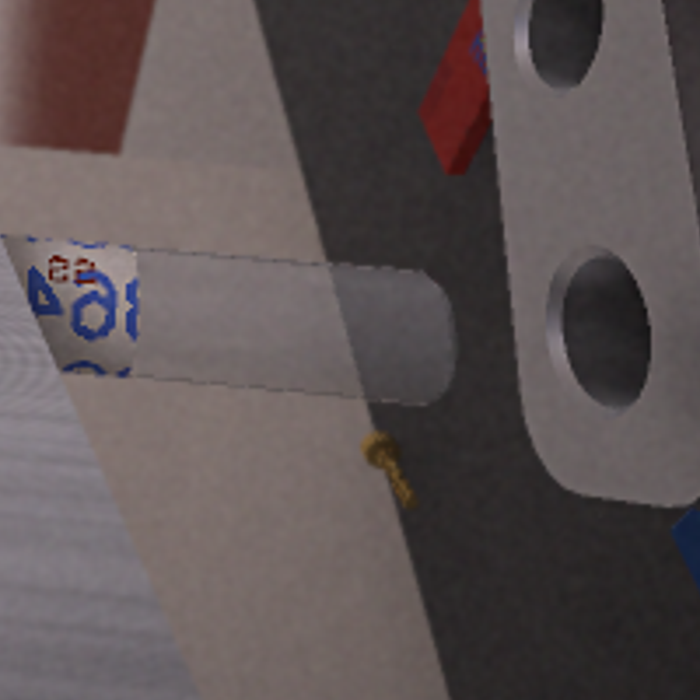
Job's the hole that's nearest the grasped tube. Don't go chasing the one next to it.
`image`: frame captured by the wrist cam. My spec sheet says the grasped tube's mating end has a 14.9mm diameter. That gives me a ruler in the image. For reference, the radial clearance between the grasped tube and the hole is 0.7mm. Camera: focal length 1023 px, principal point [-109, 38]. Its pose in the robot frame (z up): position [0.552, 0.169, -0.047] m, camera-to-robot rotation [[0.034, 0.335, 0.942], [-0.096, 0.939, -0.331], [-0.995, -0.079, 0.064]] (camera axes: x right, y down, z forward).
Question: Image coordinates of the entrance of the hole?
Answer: [594, 330]
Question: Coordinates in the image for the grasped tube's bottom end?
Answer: [427, 337]
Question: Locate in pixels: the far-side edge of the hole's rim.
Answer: [551, 327]
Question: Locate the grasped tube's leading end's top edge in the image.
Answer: [425, 278]
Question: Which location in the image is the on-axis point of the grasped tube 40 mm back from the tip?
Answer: [76, 306]
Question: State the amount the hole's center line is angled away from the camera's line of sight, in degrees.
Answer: 59°
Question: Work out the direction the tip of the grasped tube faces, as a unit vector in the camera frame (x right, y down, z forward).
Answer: [1.00, 0.08, -0.06]
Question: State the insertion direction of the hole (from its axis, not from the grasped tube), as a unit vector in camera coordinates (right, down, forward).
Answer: [0.99, 0.08, -0.06]
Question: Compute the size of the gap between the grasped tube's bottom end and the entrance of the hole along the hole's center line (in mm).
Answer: 17.1 mm
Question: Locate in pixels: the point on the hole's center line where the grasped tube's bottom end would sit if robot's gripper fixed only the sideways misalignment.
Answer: [436, 315]
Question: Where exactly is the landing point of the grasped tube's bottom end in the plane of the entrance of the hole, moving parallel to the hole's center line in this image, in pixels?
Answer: [582, 352]
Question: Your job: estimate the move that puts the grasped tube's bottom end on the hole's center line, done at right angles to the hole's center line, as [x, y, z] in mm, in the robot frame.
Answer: [-2.6, -2.3, 0.0]
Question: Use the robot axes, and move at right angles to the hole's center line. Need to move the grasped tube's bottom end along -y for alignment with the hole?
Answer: yes
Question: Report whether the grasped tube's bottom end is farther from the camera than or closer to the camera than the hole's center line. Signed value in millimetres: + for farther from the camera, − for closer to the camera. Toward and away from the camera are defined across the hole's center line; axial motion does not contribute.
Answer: 2.3
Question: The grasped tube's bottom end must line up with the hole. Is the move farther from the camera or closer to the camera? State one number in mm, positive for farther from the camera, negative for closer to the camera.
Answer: -2.3
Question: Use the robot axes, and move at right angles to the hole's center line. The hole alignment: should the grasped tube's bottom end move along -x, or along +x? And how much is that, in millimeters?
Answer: -x, 2.6 mm
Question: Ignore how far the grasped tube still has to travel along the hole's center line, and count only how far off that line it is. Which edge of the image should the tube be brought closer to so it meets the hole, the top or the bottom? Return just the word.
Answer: top
